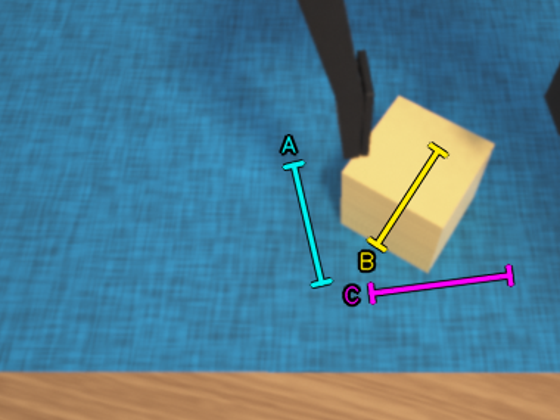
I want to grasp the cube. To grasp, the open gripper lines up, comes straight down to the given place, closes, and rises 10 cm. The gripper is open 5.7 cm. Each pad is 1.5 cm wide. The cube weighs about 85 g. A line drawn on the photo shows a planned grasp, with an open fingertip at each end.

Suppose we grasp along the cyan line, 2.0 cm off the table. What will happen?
The fingers miss it, and close on air.
